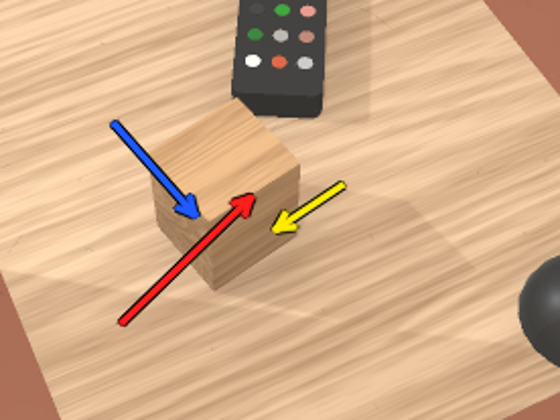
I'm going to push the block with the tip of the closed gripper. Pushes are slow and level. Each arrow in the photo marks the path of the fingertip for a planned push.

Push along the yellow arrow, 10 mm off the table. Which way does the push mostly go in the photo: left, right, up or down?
left

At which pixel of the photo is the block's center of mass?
[225, 195]

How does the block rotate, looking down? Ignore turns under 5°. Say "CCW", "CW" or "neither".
CW
